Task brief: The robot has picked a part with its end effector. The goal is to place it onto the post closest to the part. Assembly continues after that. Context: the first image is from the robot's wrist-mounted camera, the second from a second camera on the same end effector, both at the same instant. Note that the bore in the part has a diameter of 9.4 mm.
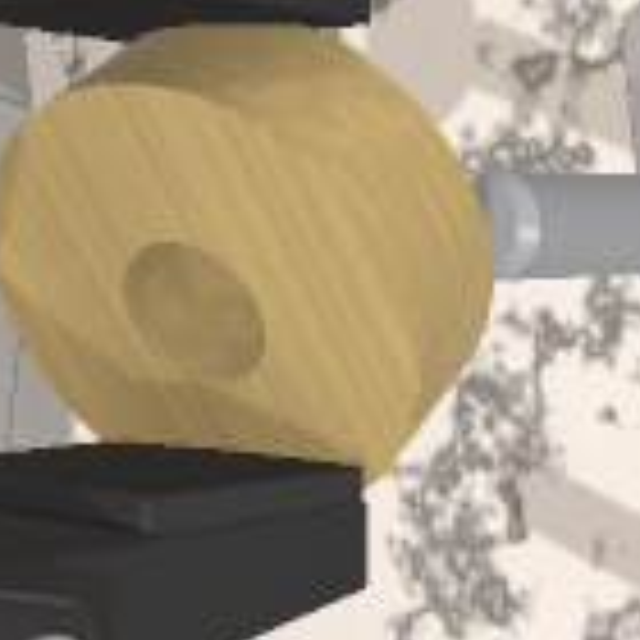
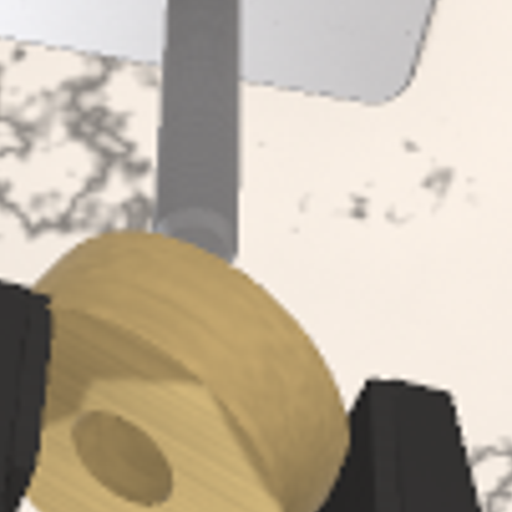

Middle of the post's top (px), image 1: (486,225)
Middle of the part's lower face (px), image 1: (283,226)
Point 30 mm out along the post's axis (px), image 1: (139,227)
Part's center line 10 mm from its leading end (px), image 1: (198,308)
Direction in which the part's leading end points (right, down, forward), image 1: [0.40, -0.51, 0.76]
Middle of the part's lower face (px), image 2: (195,377)
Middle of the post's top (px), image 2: (195,251)
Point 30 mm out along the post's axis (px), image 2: (187,490)
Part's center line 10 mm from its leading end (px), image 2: (126,454)
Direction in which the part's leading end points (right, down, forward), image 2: [0.49, -0.59, 0.64]
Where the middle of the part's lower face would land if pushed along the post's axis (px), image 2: (199,242)
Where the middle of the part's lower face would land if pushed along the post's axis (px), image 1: (474,225)

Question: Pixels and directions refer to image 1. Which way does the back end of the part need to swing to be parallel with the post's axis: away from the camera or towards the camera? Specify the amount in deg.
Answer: 13.9° away

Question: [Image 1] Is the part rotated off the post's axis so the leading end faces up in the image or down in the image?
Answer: Up

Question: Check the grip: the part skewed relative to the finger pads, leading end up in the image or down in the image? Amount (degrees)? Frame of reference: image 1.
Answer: 29.5° up

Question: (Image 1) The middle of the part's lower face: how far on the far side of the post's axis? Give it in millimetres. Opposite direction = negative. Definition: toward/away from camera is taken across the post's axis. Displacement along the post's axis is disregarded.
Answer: 1.1

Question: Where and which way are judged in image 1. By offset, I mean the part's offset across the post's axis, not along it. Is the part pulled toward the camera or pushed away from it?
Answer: pushed

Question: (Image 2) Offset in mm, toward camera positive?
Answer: 1.0 mm

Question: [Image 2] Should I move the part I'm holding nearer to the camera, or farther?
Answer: I should move it farther.

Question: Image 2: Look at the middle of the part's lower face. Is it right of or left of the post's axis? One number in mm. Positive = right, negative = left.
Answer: 0.3
